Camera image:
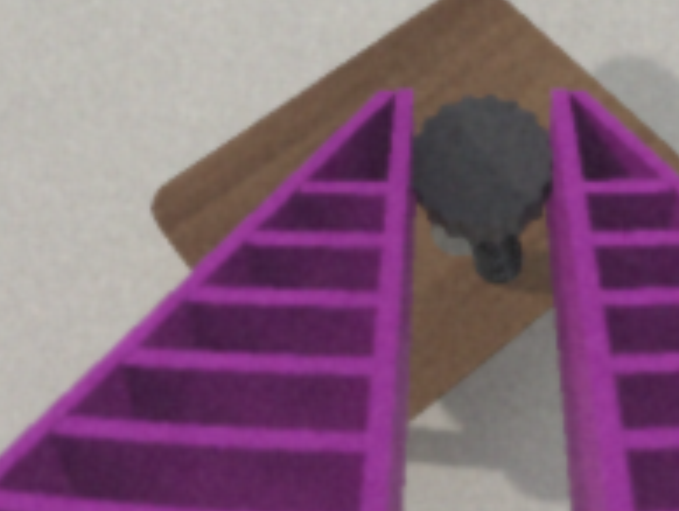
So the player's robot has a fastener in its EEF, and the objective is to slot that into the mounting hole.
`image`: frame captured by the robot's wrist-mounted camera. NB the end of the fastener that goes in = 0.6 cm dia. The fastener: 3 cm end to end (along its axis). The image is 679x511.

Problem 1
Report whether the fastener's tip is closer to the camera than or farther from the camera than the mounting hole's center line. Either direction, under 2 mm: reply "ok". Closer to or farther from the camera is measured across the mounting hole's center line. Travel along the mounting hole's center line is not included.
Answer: closer

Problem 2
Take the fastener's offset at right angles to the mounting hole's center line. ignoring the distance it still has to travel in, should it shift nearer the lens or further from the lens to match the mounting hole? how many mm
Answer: further from the lens, 5.3 mm

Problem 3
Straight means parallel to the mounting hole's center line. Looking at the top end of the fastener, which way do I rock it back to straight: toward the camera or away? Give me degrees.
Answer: Away from the camera, 4°

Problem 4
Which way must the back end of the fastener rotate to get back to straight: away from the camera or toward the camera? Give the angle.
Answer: Away from the camera, 4°

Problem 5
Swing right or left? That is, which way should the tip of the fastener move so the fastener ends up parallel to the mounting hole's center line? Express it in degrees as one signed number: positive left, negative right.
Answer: +5

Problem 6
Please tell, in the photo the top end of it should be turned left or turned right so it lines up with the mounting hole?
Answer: right

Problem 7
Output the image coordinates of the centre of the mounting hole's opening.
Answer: [460, 228]

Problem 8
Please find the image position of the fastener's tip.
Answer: [498, 262]

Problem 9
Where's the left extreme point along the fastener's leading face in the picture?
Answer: [474, 262]

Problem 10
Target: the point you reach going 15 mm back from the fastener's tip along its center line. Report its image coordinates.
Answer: [490, 215]

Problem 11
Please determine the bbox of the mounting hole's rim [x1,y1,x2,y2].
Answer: [430, 201, 491, 256]

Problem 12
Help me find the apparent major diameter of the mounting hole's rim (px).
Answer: 61

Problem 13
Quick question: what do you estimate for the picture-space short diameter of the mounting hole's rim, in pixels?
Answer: 54

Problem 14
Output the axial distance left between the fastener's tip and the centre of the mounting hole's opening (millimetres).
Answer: 1.9

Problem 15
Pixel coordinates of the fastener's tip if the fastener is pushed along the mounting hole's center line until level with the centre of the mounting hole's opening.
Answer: [498, 269]

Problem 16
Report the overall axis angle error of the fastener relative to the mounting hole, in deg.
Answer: 7
